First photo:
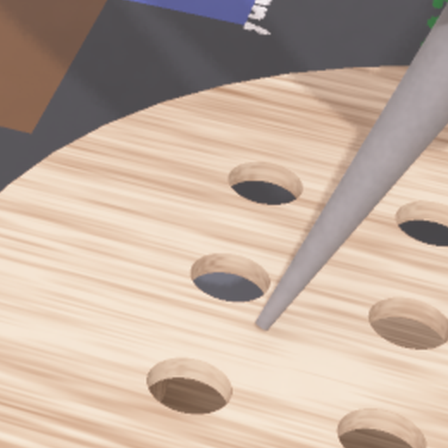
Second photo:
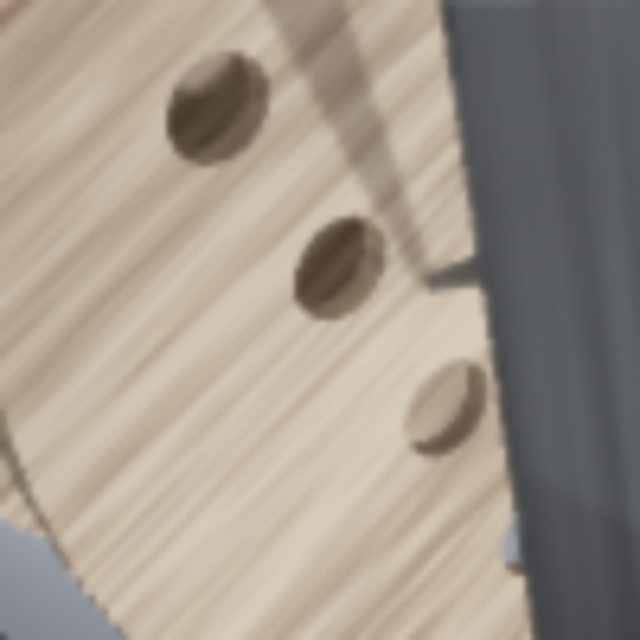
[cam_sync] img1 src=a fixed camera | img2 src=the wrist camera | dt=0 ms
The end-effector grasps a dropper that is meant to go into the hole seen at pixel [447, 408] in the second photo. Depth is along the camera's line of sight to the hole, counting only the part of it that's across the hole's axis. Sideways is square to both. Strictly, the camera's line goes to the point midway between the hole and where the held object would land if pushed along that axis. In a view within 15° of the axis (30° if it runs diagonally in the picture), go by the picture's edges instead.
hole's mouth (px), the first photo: (189, 385)
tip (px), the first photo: (261, 325)
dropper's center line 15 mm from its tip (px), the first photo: (346, 209)
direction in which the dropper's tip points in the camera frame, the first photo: [-0.51, 0.81, 0.28]
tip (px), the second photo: (432, 283)
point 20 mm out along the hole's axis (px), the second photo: (613, 516)
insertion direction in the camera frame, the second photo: [-0.72, -0.34, 0.61]
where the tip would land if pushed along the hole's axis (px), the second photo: (427, 280)
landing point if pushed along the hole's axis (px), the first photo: (260, 330)

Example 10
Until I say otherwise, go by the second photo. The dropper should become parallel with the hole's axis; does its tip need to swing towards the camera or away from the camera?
towards

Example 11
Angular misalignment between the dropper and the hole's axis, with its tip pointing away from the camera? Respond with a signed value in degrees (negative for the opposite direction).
18.8

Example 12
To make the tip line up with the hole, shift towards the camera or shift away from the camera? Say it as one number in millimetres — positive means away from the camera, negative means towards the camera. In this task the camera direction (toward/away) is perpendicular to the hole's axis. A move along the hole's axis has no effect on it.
9.9

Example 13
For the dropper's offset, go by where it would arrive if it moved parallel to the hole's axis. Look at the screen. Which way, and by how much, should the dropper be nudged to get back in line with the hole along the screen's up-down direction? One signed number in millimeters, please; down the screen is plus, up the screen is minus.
+7.6 mm

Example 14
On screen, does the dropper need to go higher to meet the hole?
No

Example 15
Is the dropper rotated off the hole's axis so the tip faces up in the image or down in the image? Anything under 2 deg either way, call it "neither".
down

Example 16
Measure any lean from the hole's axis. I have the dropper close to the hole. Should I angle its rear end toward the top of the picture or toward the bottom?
Bottom
